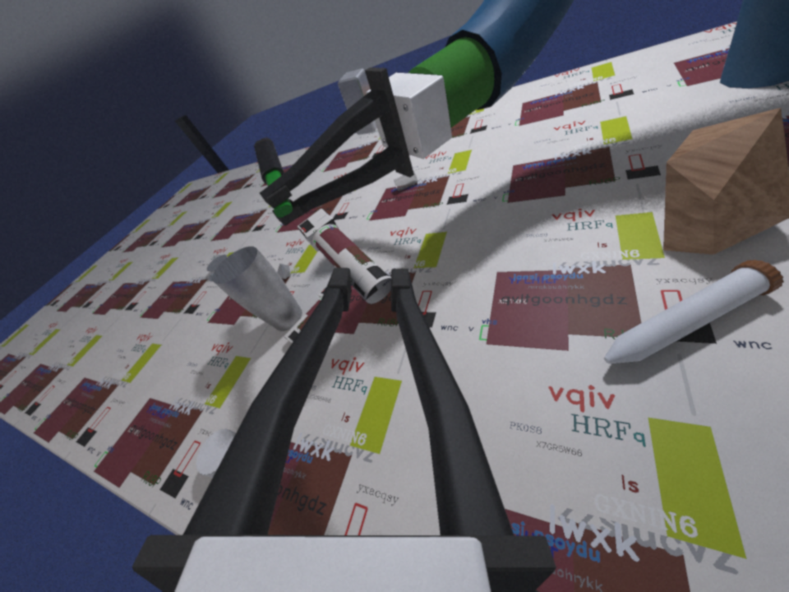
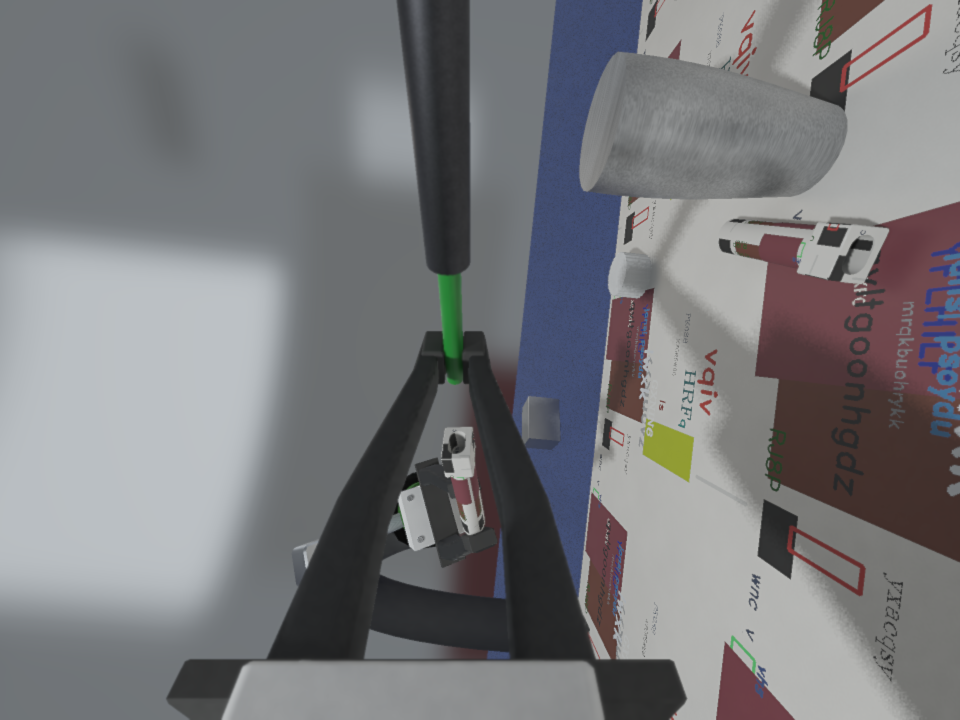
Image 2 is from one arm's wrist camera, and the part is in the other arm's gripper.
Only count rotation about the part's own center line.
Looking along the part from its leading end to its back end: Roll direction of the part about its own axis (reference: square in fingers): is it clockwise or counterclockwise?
clockwise
